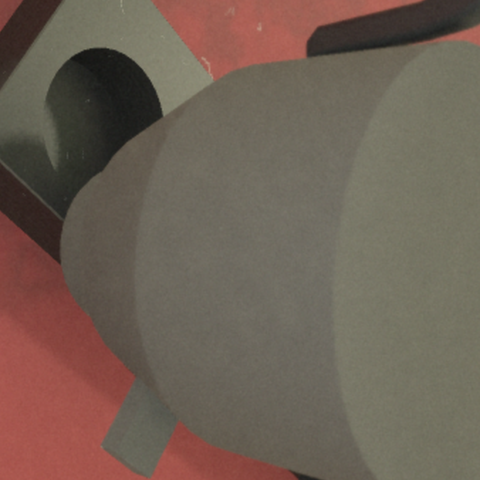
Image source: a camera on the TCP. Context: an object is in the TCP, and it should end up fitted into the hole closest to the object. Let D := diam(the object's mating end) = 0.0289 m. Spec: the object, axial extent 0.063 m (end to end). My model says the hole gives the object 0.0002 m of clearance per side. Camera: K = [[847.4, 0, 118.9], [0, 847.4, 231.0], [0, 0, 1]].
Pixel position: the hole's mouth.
[107, 127]
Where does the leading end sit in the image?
[119, 245]
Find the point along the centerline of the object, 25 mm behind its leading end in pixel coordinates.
[227, 255]
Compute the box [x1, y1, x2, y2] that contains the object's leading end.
[60, 169, 172, 321]
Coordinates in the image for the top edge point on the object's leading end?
[118, 169]
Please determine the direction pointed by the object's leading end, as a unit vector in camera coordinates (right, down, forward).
[-0.68, -0.05, 0.73]
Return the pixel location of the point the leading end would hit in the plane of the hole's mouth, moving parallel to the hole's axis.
[102, 245]
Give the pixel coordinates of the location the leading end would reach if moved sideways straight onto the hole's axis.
[124, 125]
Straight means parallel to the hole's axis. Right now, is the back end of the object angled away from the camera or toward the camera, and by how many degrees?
Away from the camera, 2.1 degrees
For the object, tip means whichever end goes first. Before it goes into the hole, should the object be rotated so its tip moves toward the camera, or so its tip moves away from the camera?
It should be rotated so its tip moves away from the camera.
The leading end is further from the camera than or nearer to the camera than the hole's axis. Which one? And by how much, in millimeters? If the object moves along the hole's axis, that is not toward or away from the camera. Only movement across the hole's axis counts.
2 mm nearer
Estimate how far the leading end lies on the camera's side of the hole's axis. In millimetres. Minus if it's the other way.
2
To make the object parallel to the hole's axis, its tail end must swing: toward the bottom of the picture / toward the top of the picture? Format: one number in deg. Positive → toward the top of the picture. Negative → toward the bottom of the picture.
1.9
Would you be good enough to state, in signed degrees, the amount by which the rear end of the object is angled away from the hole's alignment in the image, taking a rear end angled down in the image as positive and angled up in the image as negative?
+1.9°
